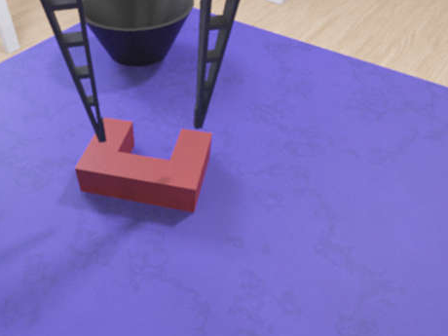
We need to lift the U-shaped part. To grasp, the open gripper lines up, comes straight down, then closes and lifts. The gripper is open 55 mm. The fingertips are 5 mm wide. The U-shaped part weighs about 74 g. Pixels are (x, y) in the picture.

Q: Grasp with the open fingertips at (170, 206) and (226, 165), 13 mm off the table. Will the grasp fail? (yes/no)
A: yes
